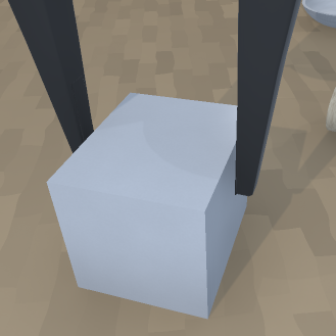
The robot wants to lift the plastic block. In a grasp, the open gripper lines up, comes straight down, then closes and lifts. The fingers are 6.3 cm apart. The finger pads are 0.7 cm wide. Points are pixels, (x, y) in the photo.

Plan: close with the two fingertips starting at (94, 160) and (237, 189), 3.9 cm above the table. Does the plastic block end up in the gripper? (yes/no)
yes
